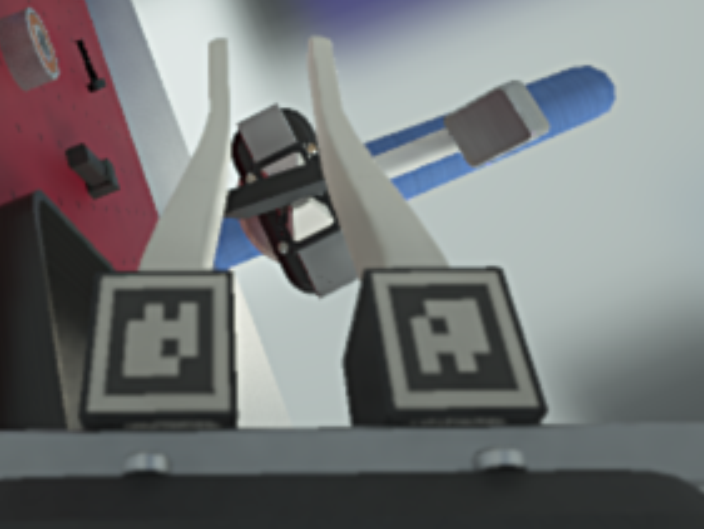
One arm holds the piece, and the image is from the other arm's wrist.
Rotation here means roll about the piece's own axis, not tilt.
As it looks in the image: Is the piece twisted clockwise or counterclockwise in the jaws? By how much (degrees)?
Clockwise, 7°
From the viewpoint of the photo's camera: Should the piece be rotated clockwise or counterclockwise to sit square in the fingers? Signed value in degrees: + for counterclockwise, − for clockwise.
+7
